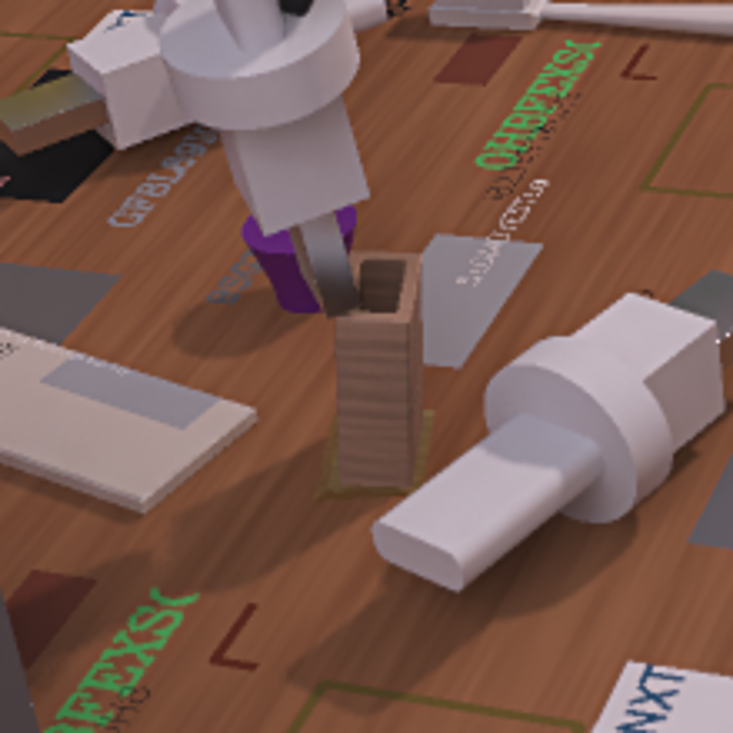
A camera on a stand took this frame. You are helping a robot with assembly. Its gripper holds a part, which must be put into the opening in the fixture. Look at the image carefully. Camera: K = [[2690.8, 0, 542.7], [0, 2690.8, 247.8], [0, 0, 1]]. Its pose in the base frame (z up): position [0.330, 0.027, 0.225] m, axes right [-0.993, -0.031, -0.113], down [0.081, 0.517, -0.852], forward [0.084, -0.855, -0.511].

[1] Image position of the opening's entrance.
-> [378, 284]

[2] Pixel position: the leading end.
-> [331, 291]

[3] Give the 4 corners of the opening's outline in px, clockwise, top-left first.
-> [361, 257], [406, 259], [396, 312], [350, 310]

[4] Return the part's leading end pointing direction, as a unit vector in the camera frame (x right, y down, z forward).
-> [0.19, 0.80, 0.56]

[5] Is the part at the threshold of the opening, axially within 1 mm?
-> yes

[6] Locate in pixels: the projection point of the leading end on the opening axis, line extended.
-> [378, 279]

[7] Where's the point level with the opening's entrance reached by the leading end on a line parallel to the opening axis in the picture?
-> [332, 296]

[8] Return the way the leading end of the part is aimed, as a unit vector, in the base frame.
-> [-0.08, -0.07, -0.99]

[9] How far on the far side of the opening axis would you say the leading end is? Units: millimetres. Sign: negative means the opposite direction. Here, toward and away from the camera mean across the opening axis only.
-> -3.3

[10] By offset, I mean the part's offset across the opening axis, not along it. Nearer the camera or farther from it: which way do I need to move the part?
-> Farther from it.

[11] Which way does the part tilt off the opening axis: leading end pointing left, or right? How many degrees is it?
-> right, 12°

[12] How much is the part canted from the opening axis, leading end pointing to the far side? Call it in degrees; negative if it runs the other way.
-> 3

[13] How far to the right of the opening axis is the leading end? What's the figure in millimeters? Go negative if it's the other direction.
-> -7.7

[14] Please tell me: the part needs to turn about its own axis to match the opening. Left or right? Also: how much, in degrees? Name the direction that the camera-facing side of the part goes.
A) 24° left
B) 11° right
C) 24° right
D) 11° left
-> A

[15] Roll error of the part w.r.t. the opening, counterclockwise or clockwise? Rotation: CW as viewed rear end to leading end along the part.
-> counterclockwise
